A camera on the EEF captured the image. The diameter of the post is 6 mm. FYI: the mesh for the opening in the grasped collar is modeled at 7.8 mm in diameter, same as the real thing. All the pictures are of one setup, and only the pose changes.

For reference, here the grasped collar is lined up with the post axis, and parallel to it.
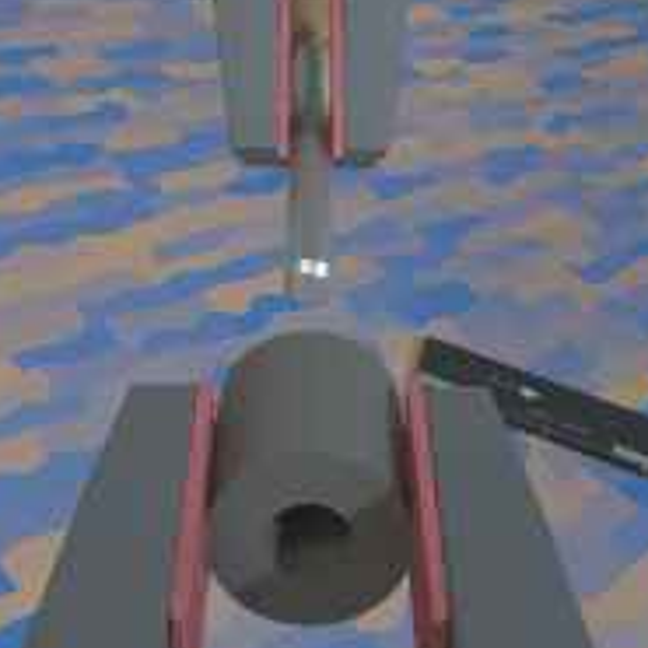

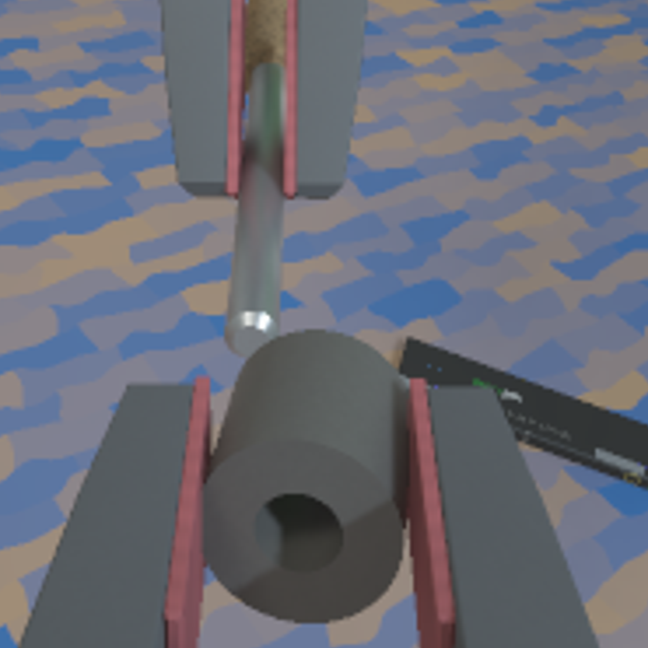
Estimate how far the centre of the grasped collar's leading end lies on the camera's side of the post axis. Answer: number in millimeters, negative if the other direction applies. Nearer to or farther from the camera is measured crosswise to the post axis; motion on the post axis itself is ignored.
1.2

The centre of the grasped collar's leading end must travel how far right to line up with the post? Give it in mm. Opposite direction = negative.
-7.6

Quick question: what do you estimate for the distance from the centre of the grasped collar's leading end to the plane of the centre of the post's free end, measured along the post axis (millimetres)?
11.9

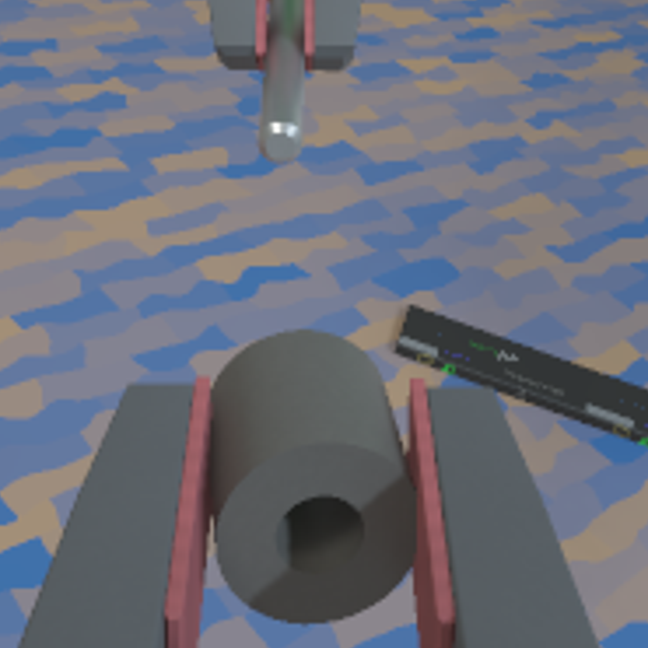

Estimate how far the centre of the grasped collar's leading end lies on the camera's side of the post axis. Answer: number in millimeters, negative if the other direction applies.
-7.1

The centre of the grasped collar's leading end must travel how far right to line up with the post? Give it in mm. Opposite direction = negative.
-2.9

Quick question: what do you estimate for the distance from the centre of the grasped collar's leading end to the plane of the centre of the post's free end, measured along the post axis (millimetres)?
43.7

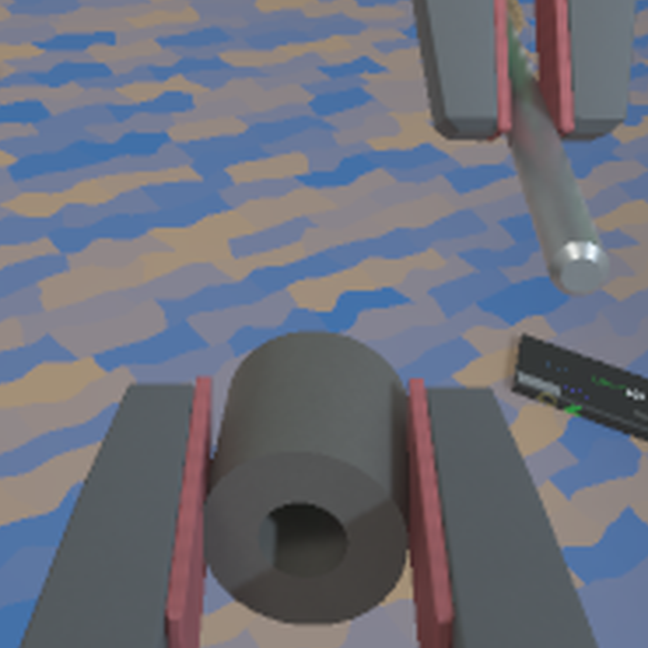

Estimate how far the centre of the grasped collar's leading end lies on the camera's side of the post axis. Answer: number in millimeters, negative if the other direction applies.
-8.9

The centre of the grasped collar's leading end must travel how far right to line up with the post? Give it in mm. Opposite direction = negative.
27.7

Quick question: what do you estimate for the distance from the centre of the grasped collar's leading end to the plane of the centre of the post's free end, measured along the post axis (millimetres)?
2.5

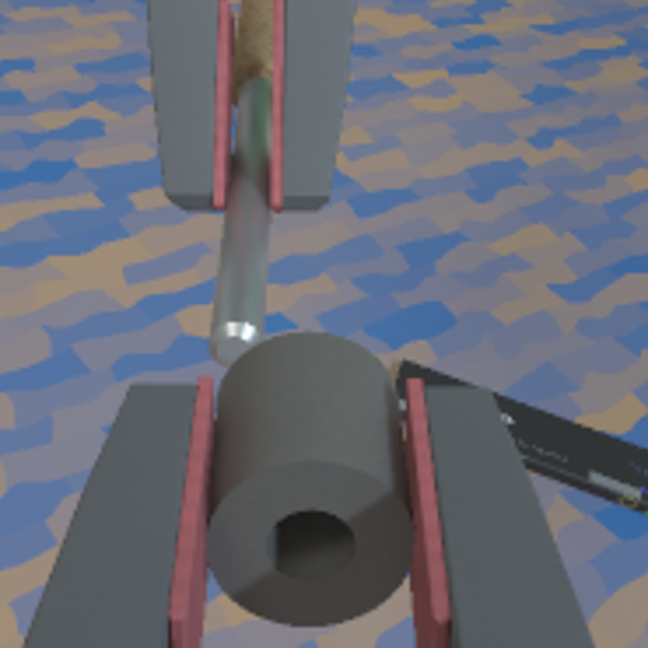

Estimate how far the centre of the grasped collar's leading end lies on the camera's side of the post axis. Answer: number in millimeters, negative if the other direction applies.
2.7

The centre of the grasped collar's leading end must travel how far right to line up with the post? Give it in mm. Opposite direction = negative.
-7.7

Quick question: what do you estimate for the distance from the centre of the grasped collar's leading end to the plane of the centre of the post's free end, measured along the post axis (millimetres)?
11.7

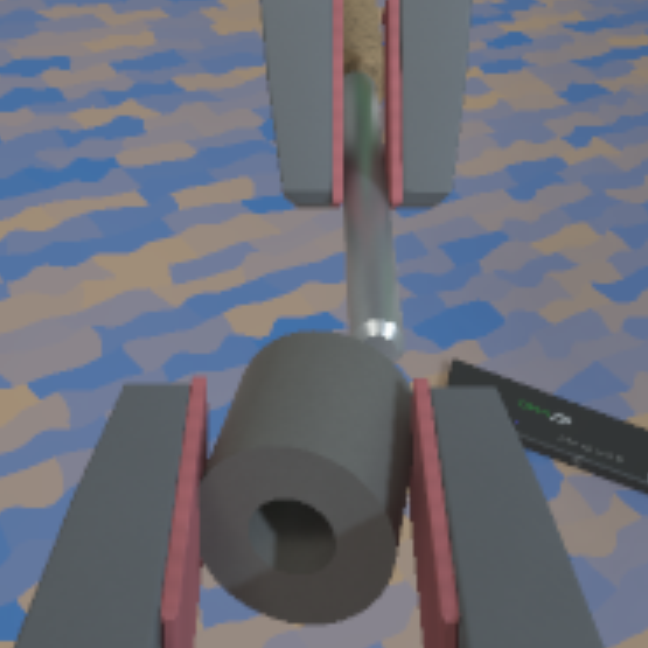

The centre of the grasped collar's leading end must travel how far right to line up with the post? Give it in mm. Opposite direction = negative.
5.3

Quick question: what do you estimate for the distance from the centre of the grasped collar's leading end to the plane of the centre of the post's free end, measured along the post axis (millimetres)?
9.1

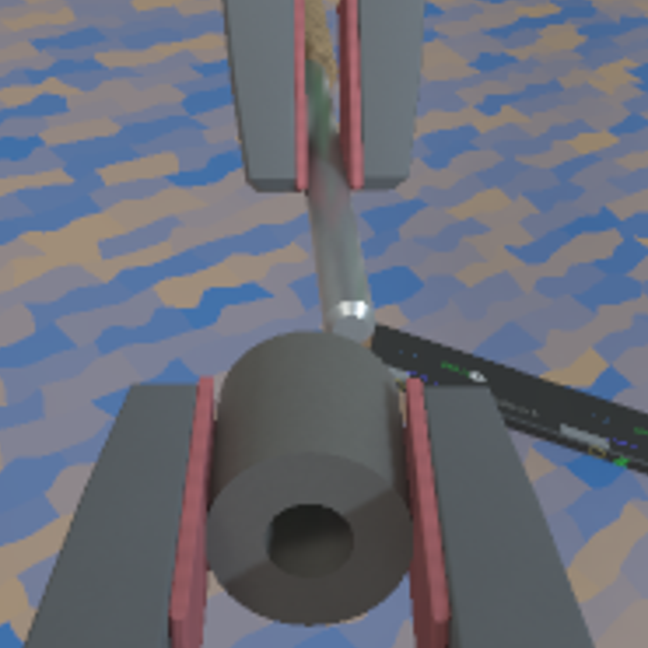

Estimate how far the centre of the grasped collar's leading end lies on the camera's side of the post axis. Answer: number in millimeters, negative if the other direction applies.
4.6

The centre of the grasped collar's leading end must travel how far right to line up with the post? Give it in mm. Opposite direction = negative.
5.5

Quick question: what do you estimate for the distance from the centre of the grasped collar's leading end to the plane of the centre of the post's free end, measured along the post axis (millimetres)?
17.0

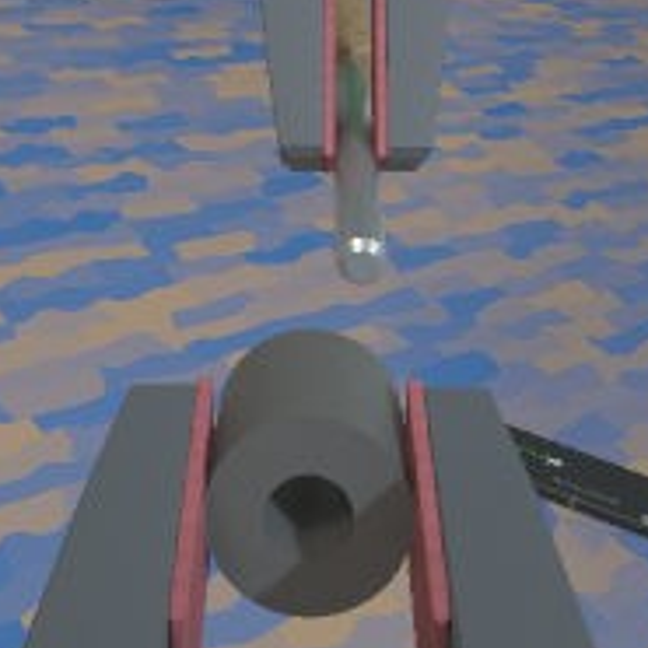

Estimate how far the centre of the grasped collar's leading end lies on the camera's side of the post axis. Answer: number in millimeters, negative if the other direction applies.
-2.8

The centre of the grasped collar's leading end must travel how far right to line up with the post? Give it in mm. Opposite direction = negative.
6.1

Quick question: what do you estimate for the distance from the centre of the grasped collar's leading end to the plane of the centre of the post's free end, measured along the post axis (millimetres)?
24.5
